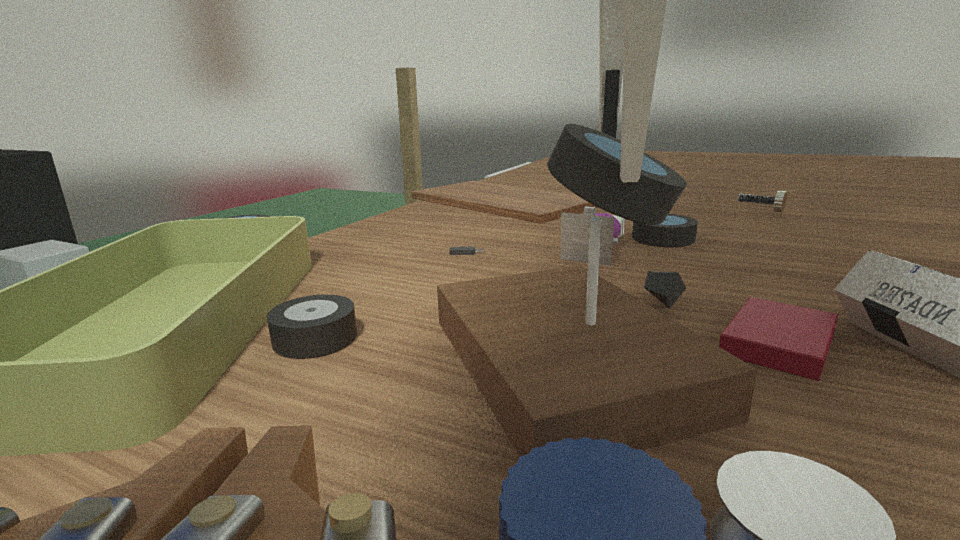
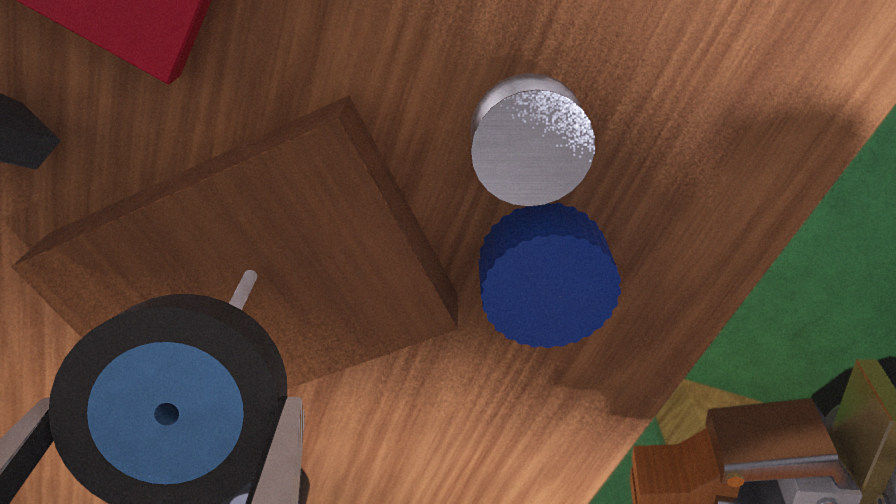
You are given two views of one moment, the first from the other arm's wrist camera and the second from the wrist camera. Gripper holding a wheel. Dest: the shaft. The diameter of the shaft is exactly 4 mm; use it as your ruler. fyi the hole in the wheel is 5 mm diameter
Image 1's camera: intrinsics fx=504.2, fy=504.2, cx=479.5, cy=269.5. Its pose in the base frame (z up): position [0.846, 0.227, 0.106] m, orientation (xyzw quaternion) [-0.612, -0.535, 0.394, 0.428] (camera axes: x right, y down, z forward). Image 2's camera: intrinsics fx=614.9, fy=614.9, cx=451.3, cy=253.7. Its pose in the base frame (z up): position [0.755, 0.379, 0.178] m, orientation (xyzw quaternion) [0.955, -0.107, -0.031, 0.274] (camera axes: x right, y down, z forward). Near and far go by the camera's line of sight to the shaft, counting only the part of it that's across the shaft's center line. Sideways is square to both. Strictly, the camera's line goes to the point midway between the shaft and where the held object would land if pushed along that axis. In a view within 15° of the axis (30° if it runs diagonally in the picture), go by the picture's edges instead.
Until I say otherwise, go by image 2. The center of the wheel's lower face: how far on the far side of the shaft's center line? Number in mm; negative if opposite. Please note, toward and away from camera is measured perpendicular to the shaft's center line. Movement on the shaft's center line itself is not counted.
-2
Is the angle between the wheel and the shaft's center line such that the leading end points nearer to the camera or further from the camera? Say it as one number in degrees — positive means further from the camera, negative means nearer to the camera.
25
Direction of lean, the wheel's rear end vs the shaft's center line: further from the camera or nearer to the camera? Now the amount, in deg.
nearer, 25°
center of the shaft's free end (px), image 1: (595, 218)
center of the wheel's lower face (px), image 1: (604, 191)
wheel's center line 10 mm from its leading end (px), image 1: (618, 166)
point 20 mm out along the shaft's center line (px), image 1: (598, 162)
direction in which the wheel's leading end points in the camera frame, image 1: [-0.37, 0.81, 0.46]
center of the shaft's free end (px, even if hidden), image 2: (204, 368)
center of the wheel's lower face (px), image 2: (187, 389)
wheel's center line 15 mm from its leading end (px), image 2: (166, 414)
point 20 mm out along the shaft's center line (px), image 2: (173, 430)
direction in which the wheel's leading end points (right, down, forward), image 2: [-0.13, -0.13, 0.98]
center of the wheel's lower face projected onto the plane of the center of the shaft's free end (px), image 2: (201, 361)
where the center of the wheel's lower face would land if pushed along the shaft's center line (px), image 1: (602, 218)
